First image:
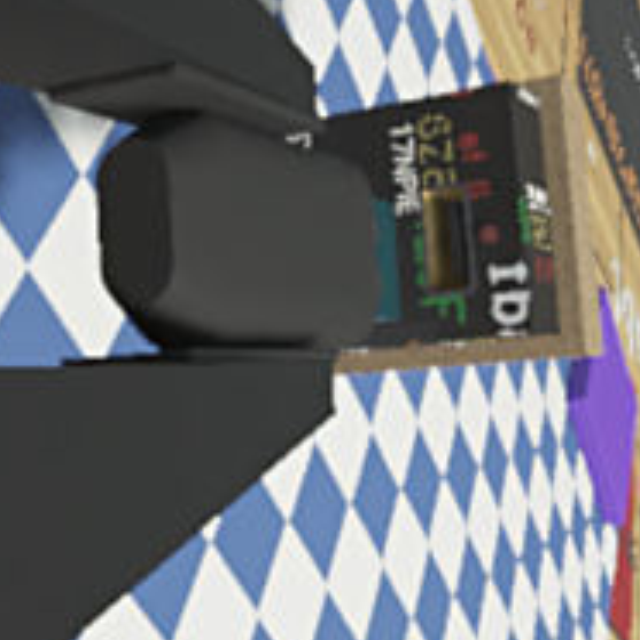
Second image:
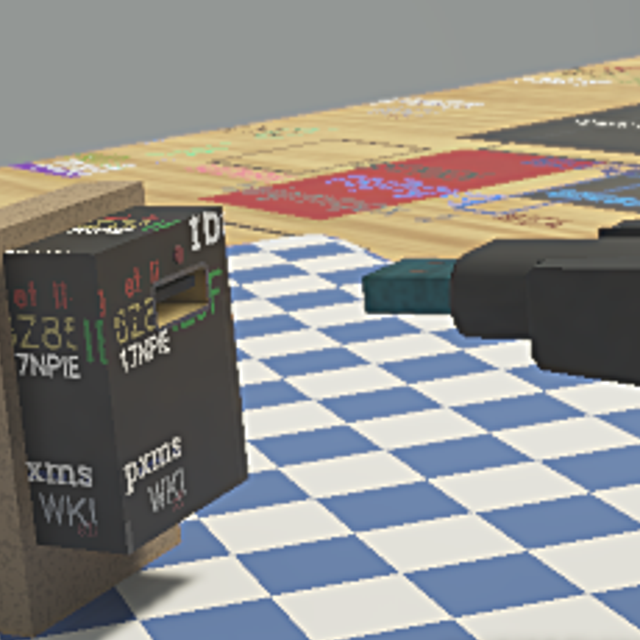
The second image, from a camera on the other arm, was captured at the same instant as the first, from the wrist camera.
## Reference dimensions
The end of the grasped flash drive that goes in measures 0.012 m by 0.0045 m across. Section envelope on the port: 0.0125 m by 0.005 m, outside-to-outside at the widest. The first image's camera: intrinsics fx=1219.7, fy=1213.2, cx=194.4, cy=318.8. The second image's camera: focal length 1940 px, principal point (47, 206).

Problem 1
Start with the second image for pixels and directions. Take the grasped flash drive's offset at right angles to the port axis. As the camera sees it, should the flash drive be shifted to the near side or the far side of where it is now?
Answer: the near side
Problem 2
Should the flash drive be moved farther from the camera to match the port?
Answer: No
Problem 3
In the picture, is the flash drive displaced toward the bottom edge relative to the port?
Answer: No
